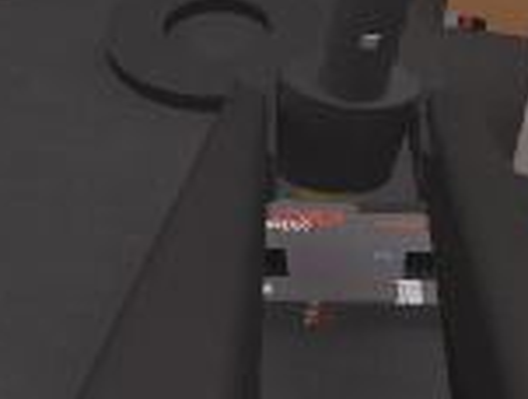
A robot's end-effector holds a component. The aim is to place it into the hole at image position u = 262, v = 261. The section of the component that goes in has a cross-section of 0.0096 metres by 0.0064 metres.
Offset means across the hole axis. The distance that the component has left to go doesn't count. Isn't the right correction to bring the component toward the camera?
No
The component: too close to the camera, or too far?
Too close
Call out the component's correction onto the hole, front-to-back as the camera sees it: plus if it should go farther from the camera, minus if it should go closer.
+4.5 mm
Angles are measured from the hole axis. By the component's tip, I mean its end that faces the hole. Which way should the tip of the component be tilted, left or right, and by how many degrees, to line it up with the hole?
Right, 5 degrees
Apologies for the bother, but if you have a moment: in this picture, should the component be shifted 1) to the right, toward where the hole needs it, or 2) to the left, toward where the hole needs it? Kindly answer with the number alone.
2
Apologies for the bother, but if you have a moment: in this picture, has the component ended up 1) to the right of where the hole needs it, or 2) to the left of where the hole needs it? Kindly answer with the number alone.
1
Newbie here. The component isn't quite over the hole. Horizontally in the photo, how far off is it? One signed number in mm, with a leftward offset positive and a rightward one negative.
-10.8 mm
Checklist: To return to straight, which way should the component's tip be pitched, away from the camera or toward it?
The tip should be pitched 9° toward the camera.
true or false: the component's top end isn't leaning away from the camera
true
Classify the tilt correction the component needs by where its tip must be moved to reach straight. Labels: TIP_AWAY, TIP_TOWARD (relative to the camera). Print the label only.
TIP_TOWARD
